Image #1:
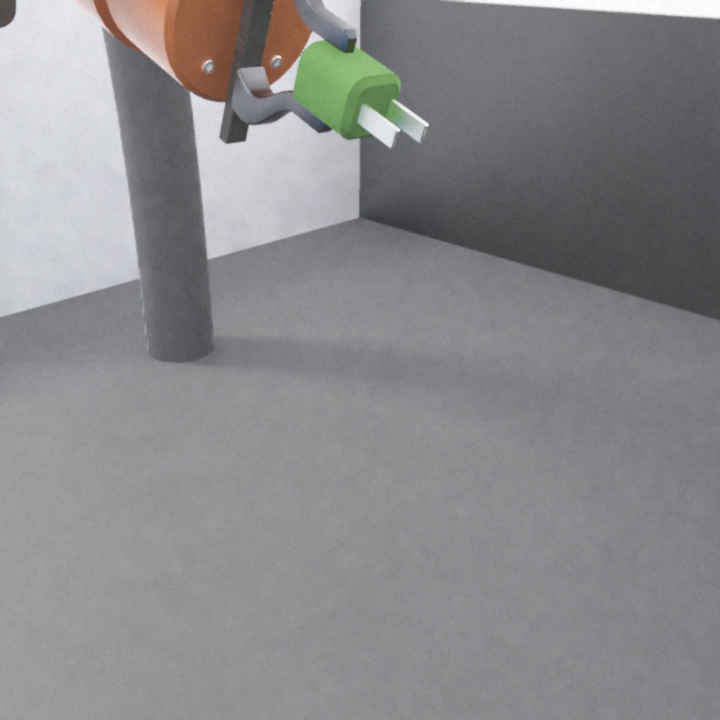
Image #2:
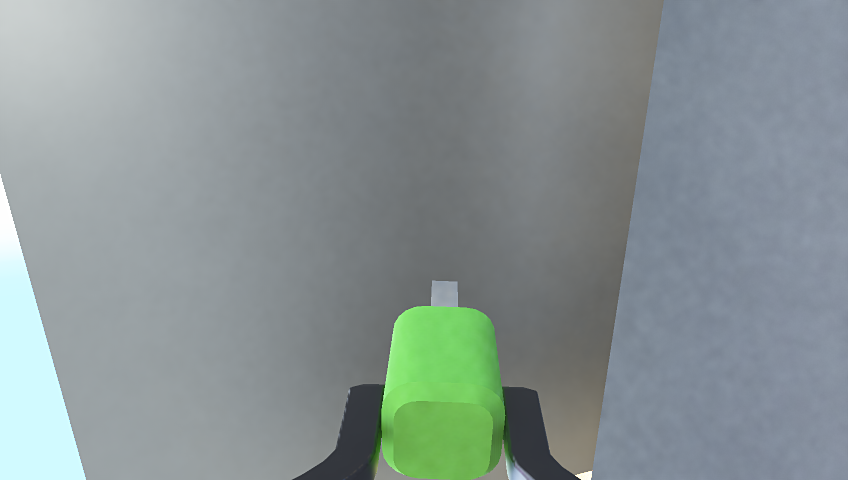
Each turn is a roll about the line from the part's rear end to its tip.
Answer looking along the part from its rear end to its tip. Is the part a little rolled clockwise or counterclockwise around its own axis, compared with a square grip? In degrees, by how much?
clockwise, 2°
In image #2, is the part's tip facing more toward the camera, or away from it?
away
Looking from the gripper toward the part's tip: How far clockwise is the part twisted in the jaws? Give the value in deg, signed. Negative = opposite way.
+2
